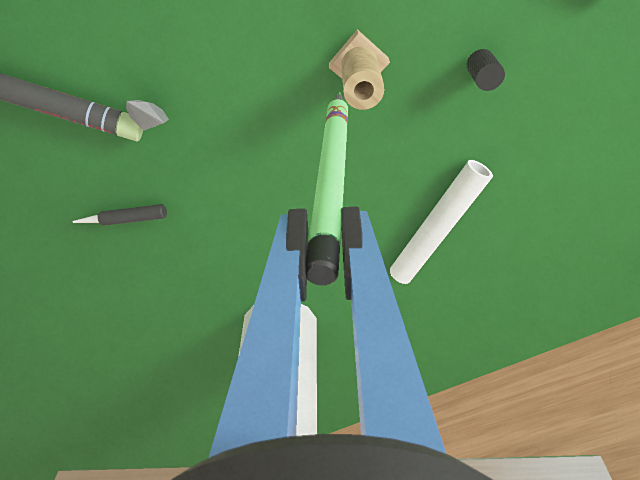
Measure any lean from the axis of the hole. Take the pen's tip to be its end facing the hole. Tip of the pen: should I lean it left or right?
Left.

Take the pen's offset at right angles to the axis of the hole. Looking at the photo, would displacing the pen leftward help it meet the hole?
No

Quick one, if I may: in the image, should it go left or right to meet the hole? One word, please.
right

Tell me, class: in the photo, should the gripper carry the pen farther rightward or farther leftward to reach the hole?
It should carry it farther rightward.

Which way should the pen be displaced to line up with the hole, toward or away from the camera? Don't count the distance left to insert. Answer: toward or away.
away

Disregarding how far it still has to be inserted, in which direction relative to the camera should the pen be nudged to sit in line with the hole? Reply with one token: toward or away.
away

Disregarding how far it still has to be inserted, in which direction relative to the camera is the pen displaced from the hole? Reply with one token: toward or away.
toward

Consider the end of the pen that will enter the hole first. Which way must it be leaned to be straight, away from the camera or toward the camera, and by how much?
Toward the camera, 4°

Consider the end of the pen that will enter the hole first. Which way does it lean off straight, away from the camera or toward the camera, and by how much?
Away from the camera, 4°

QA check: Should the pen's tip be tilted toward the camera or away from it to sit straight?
The tip should be tilted 4° toward the camera.
